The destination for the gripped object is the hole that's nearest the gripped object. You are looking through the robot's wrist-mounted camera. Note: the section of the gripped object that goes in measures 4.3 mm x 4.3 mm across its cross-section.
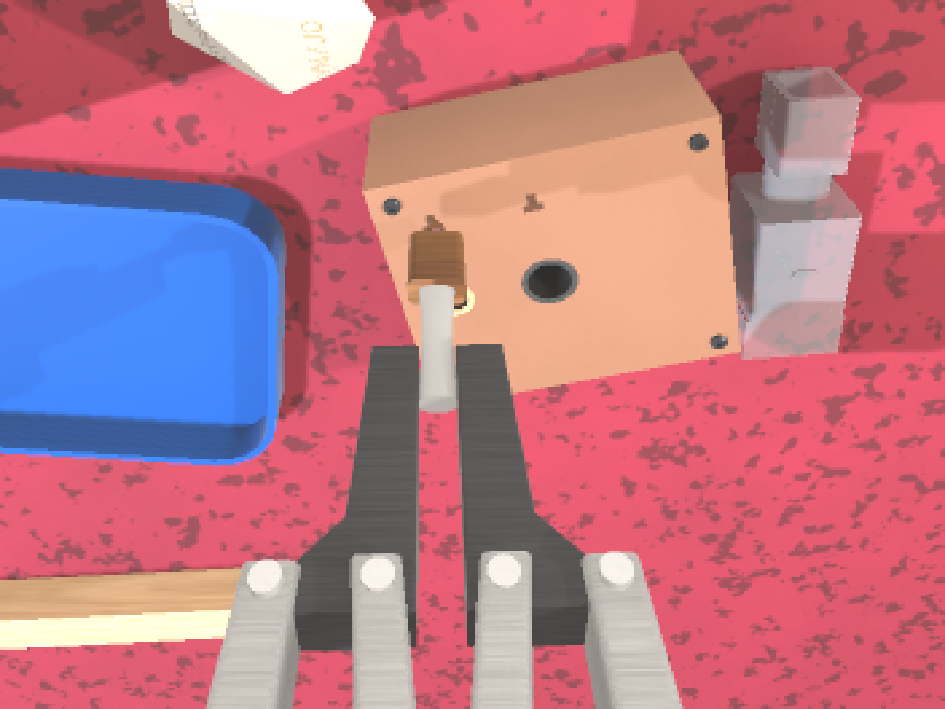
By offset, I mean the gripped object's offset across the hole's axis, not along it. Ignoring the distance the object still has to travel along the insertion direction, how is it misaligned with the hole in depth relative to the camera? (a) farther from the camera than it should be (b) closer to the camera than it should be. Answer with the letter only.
b
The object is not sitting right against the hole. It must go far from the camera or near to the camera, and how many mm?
Far from the camera, by 3.0 mm.
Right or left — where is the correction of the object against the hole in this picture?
Left
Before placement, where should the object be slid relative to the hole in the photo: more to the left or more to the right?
It should be slid more to the left.
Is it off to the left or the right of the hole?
right
